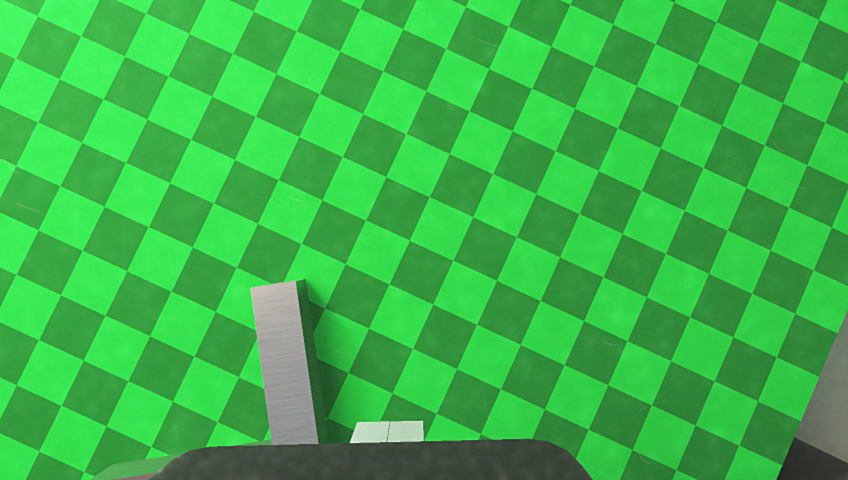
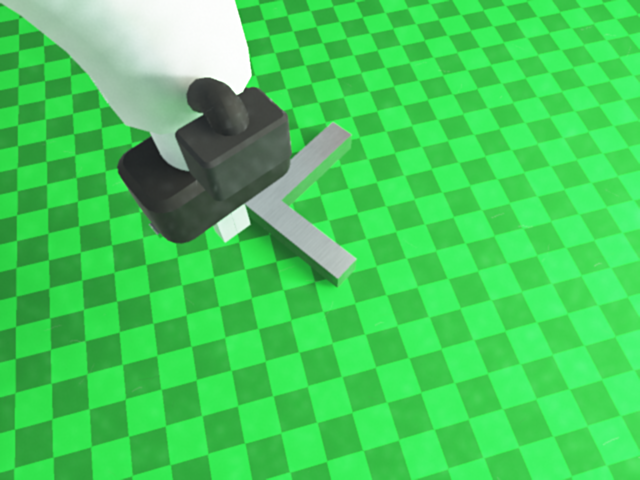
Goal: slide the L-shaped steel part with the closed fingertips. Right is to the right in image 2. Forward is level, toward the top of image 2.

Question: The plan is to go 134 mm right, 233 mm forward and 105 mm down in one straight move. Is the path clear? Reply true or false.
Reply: true
